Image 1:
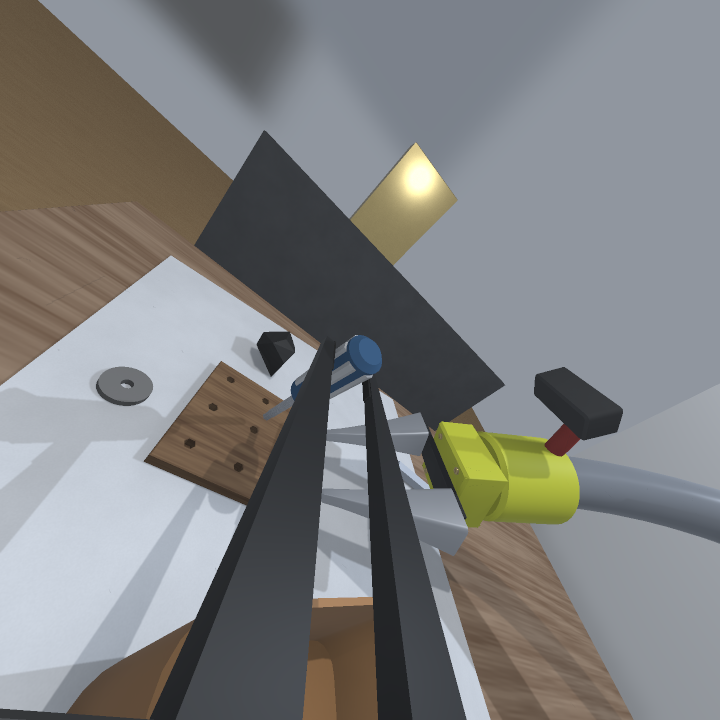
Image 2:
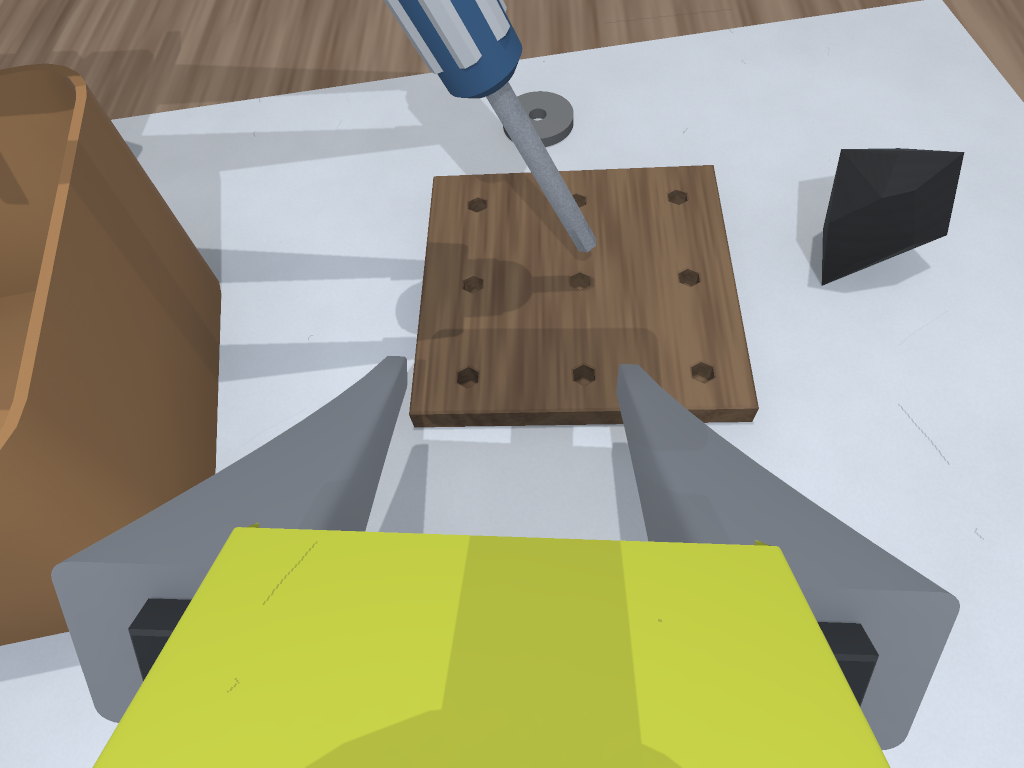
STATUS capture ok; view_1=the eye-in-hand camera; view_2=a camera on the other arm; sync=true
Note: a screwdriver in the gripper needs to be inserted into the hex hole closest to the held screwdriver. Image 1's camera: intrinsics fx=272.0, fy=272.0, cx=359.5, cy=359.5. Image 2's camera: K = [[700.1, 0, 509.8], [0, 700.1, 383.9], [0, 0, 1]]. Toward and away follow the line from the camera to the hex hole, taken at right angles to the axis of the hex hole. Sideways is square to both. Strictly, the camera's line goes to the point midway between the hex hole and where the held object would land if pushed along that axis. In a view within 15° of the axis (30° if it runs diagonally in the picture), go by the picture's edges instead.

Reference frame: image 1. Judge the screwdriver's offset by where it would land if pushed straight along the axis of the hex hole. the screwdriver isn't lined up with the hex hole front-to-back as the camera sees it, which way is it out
back, away from the camera

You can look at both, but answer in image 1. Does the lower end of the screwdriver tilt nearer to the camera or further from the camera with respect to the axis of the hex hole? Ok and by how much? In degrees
further, 23°

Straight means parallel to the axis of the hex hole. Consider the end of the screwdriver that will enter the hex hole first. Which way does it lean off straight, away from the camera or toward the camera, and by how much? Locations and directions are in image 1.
Away from the camera, 23°
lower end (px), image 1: [266, 416]
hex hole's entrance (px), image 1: [254, 429]
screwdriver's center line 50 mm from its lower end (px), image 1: [296, 397]
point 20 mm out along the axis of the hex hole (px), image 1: [268, 415]
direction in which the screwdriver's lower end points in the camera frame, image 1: [-0.61, 0.38, 0.69]
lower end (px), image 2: [587, 245]
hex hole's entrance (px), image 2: [579, 280]
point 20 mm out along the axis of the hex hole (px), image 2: [581, 235]
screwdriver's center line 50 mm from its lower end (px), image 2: [508, 108]
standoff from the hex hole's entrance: 15.7 mm
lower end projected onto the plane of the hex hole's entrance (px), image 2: [586, 280]
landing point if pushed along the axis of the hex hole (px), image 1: [255, 427]

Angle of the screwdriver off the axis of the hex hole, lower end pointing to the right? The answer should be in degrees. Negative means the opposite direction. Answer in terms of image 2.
23
